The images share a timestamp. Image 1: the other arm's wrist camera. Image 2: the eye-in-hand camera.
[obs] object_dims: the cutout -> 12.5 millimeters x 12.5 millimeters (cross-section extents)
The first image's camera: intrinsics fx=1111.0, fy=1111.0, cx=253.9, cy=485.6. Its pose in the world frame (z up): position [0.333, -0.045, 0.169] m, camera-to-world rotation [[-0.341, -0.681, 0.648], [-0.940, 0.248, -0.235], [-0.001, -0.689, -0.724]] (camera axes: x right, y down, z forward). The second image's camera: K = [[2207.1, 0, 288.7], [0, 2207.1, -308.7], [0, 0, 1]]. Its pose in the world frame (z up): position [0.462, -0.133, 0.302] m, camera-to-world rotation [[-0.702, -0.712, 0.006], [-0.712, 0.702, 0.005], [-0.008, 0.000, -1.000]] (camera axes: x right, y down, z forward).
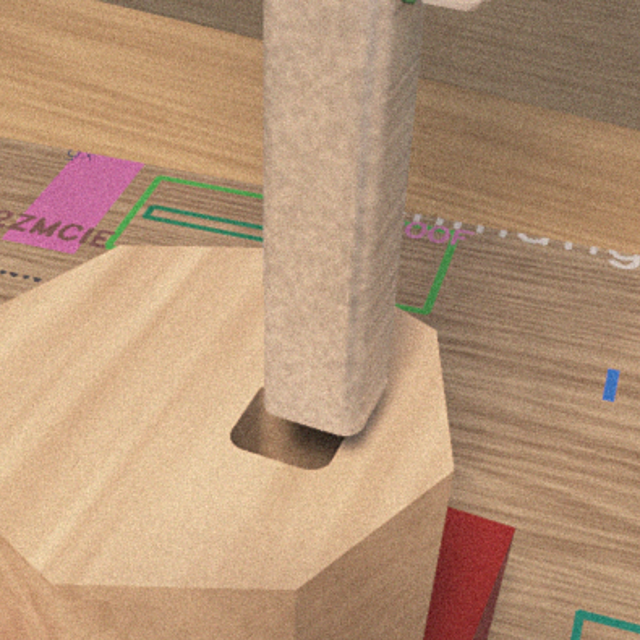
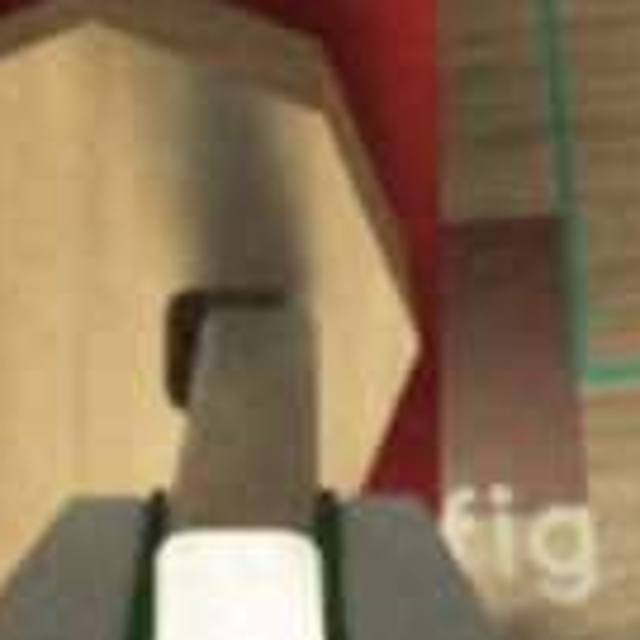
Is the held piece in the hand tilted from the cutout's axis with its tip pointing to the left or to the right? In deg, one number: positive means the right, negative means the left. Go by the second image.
0
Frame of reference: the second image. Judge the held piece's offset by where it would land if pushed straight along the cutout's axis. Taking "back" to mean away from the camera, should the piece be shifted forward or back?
back
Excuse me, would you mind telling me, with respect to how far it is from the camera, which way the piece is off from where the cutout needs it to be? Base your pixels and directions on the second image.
Too near the camera
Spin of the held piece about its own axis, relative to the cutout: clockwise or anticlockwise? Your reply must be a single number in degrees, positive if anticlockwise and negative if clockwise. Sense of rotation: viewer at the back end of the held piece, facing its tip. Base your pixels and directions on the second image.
0
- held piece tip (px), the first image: (325, 393)
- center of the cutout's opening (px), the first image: (293, 424)
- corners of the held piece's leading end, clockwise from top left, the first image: (298, 349), (392, 376), (355, 440), (257, 410)
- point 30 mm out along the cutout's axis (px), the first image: (301, 200)
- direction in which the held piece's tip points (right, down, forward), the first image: [0.01, 0.69, 0.72]
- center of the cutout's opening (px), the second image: (226, 351)
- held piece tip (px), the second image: (261, 367)
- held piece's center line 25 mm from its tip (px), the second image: (253, 455)
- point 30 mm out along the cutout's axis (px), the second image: (214, 454)
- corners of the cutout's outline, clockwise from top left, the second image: (164, 289), (288, 288), (289, 413), (164, 413)
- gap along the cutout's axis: 6 mm
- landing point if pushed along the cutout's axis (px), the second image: (263, 348)
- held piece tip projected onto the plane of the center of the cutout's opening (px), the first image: (323, 432)
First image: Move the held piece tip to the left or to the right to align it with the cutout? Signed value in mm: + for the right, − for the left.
-4
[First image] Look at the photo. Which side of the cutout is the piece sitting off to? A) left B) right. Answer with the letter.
B
